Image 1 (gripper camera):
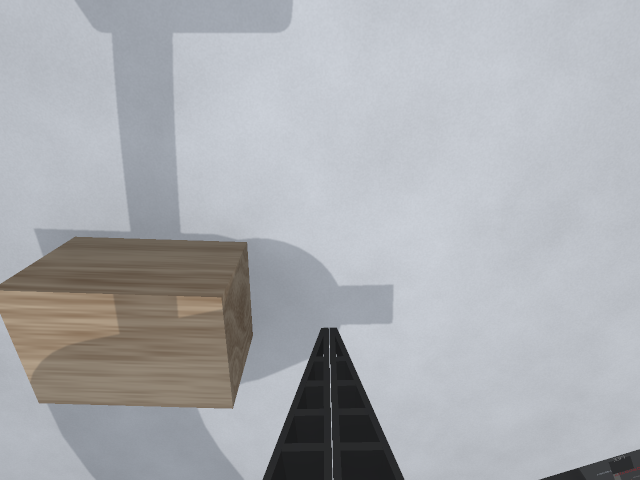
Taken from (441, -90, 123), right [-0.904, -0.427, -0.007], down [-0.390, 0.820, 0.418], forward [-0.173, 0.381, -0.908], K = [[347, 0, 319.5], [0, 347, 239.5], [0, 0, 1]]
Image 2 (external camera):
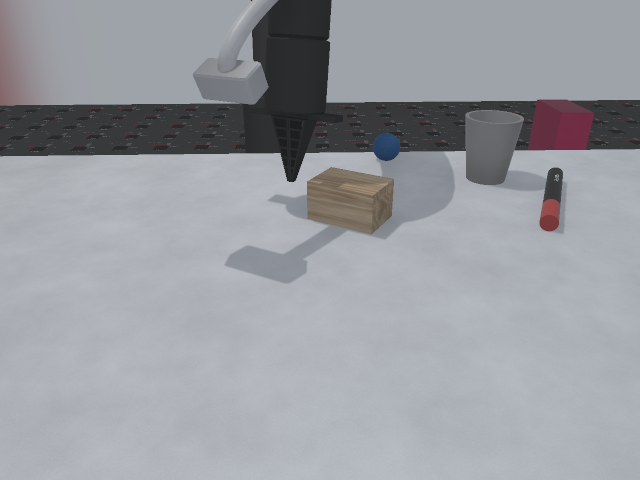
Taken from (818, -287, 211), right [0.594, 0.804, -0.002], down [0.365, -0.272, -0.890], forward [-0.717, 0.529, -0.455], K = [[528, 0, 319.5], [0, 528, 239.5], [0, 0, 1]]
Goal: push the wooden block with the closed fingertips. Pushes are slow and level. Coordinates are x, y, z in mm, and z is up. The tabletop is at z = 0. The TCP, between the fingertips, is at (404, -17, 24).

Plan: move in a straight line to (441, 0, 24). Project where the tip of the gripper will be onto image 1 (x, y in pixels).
(214, 330)

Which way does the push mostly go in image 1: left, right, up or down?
left

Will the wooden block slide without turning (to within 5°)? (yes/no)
yes

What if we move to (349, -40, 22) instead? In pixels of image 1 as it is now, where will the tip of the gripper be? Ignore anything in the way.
(490, 336)

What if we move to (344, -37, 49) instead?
(537, 408)

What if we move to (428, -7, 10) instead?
(260, 307)

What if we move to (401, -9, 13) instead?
(326, 332)

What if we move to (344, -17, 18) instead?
(461, 373)
